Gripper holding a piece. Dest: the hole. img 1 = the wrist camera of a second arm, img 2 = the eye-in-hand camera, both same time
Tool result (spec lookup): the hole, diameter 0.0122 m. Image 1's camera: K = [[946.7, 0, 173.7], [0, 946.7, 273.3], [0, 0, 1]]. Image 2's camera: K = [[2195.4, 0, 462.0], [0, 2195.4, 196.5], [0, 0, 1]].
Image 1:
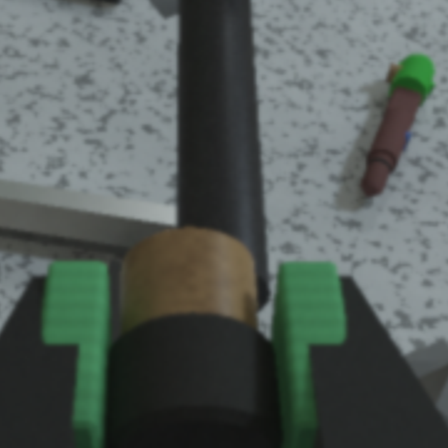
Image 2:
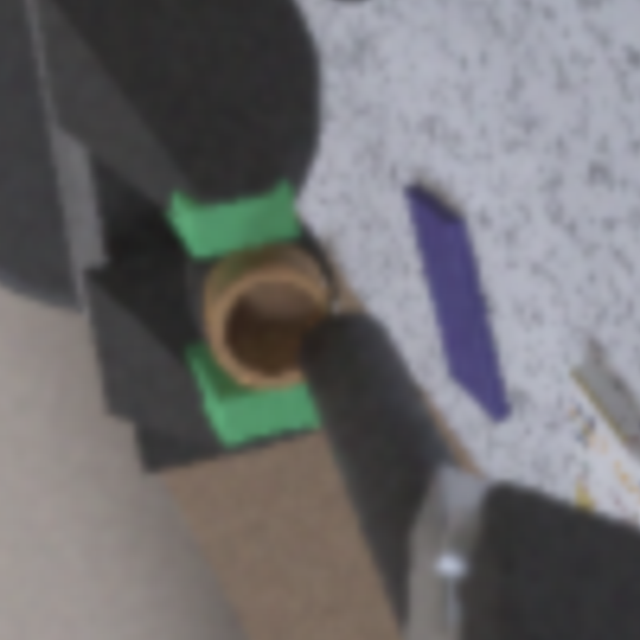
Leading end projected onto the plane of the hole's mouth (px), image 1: [223, 305]
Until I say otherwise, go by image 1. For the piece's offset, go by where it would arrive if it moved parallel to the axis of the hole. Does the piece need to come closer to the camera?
Yes.
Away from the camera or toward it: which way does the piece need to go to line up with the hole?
toward
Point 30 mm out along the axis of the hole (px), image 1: [180, 88]
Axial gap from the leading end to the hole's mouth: 1.4 mm
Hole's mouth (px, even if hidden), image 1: [187, 267]
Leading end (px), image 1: [222, 295]
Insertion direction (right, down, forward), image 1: [0.02, 0.81, -0.59]
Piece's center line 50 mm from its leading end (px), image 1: [215, 37]
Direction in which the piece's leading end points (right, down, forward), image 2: [-0.20, -0.28, 0.94]
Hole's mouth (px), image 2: [274, 328]
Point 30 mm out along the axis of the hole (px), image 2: [300, 416]
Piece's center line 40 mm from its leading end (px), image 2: [407, 491]
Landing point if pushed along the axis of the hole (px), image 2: [345, 352]
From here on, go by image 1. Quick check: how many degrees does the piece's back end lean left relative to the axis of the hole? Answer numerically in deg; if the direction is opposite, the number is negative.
-2
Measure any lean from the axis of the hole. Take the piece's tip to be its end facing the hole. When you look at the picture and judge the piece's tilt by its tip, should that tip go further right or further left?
The tip should go further right.
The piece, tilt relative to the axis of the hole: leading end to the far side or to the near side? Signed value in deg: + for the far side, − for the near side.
-2
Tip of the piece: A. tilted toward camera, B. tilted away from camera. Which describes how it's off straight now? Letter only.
A
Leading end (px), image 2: [347, 356]
